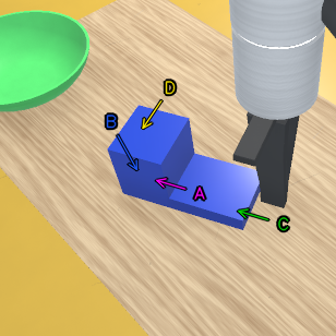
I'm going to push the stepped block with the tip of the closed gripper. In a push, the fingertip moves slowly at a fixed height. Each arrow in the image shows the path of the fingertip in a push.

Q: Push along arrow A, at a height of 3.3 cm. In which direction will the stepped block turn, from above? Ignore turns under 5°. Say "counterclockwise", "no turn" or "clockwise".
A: clockwise

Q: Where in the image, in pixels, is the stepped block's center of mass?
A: (171, 165)

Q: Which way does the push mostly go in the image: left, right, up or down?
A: left

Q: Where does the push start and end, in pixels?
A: From (185, 188) to (156, 180)
